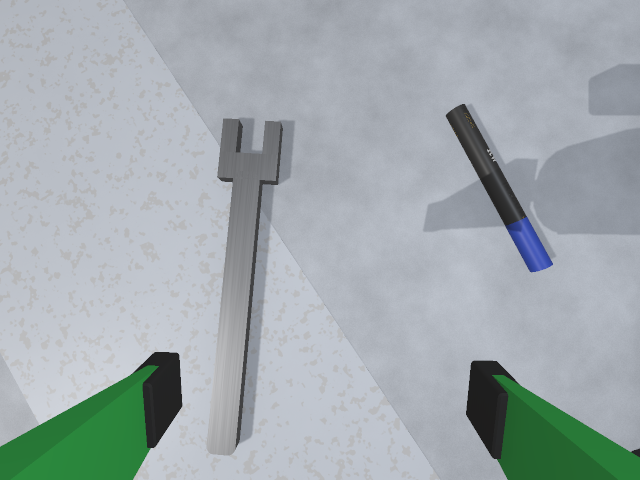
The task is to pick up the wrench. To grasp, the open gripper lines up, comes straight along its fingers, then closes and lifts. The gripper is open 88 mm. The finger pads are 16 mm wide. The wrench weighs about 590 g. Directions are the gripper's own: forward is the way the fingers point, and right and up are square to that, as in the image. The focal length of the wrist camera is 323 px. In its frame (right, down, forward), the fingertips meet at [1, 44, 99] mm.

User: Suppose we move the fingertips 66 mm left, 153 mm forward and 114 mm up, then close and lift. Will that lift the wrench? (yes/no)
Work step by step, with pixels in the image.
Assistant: Open fingertips: [176, 109] and [297, 110]
Their height above the table: 37 mm
Way in: clear.
Between the pads: nothing. They close 23 mm short of it.
Answer: no
